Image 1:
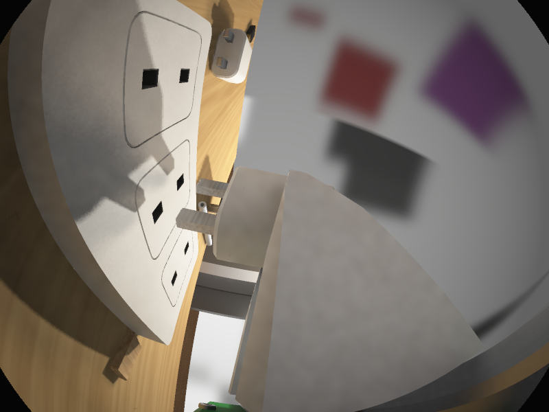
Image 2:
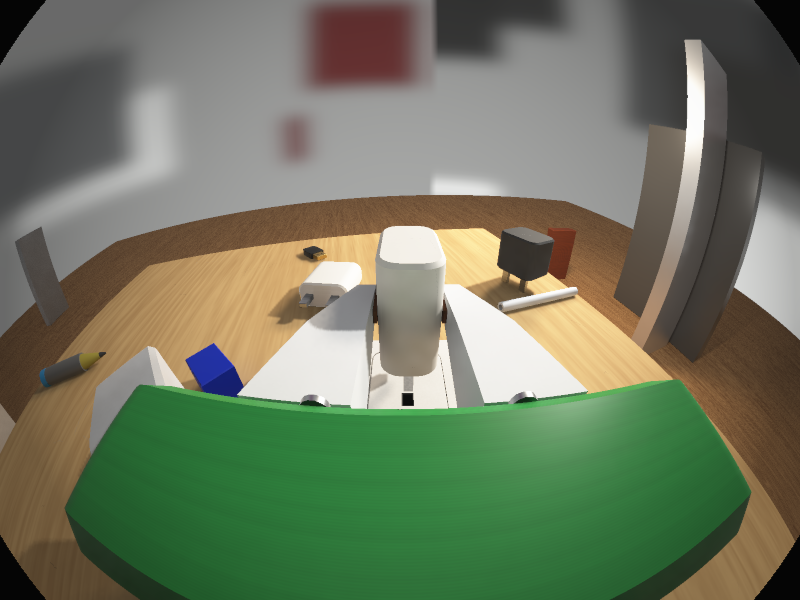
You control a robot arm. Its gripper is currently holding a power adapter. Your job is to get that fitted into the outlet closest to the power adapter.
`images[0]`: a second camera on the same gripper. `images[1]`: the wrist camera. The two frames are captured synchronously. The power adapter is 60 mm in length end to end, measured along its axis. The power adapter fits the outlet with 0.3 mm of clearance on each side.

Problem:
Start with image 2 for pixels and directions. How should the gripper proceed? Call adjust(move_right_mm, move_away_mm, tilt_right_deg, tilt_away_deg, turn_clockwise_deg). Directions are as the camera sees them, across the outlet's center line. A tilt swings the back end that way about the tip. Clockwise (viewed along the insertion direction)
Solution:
adjust(0.0, 0.0, 0, 0, 0)
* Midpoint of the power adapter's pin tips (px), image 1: (189, 199)
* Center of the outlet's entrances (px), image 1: (169, 195)
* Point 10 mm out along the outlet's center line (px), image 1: (192, 200)
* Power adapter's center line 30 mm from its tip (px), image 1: (262, 214)
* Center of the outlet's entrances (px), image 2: (407, 382)
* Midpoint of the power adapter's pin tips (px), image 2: (407, 369)
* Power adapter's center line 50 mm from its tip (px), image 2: (409, 268)
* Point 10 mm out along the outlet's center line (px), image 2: (407, 367)
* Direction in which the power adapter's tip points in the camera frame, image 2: [0.00, 0.86, 0.51]
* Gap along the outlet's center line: 8.8 mm
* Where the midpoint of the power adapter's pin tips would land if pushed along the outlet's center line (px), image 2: (407, 382)
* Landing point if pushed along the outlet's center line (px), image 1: (169, 195)
